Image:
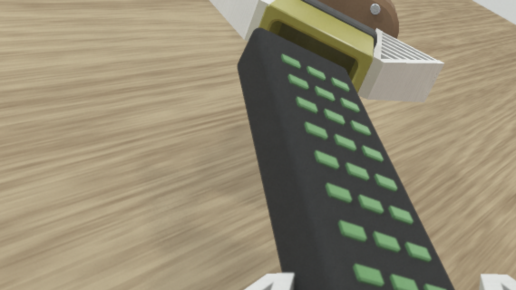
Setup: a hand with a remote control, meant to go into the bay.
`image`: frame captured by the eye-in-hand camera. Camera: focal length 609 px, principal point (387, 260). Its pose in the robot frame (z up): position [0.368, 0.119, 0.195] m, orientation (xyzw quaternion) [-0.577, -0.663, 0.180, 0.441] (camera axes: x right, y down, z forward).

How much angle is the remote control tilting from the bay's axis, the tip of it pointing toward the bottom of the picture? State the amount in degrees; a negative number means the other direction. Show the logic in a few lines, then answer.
Tip at (293, 70)
50 mm back along its center line: (326, 161)
If it were straight, that would be at (266, 113)
The difference has a component of 52.7 px toward the bottom of the picture
At about 4.16 px/mm, that's 52.7 / 4.16 = 12.7 mm
Its rear end leans asin(12.7 / 50) = 15° that way, so its tip points toward the top of the picture
Answer: -15

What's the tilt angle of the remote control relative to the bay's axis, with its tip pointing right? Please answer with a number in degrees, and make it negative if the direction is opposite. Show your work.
Tip at (293, 70)
50 mm back along its center line: (326, 161)
If it were straight, that would be at (266, 113)
The difference has a component of 54.6 px right
At about 4.27 px/mm, that's 54.6 / 4.27 = 12.8 mm
Its rear end leans asin(12.8 / 50) = 15° that way, so its tip points left
Answer: -15

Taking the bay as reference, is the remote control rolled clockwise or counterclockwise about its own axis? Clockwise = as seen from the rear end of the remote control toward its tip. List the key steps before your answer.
Across its tip, its midline runs from (282, 90) to (304, 48)
Matched to the bay, that would run from (284, 91) to (302, 47)
So it's rolled about 5° clockwise
Answer: clockwise

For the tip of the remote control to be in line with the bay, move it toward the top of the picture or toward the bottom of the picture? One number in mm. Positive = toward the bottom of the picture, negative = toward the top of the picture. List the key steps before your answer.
Tip at (293, 70), bay at (309, 61)
Gap along the axis ≈ 27.3 mm
Pushed straight in, it lands at (303, 54)
Its miss has a component of 7.9 px toward the top of the picture
Scale that way ≈ 3.06 px/mm
Offset = 7.9 / 3.06 = 2.6 mm
Answer: 2.6

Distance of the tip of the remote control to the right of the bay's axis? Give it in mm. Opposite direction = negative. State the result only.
-1.8

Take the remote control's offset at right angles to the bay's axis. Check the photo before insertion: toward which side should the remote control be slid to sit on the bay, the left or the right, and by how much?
The right, 1.8 mm

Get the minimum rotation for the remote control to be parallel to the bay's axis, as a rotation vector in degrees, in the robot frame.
[2, -8, -19]

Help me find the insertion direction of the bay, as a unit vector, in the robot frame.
[-0.99, 0.10, -0.13]

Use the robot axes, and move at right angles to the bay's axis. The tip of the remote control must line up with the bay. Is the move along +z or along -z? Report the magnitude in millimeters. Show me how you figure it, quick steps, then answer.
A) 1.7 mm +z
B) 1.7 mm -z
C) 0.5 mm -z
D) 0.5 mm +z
Move right ≈ 1.8 mm, along [0.04, 0.93, 0.38]
Move toward the bottom of the picture ≈ 2.6 mm, along [0.16, 0.37, -0.92]
z: 1.8 × 0.38 + 2.6 × -0.92 = -1.7 mm
Answer: B

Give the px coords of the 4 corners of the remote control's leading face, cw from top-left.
(255, 24), (349, 70), (326, 109), (234, 69)

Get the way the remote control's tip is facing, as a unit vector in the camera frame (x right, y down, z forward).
[-0.27, -0.66, 0.70]
